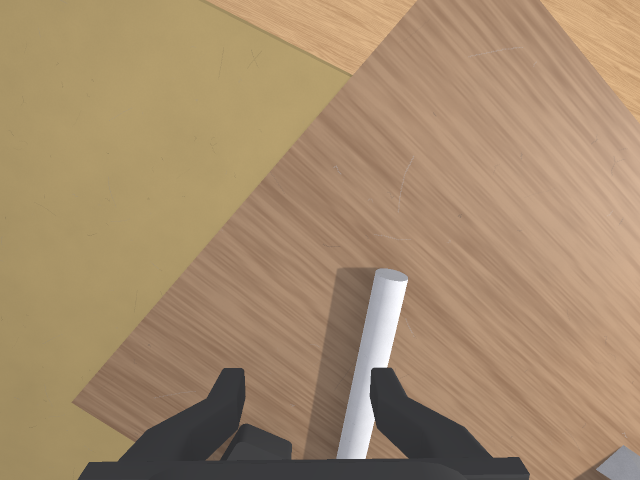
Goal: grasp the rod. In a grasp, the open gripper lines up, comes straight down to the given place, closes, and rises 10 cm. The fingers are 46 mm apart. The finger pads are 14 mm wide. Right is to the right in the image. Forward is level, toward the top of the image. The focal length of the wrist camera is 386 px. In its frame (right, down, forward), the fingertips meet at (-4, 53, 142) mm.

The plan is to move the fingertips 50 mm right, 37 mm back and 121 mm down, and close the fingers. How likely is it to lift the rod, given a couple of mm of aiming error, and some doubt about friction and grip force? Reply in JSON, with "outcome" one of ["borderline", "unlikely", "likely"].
{"outcome": "borderline"}
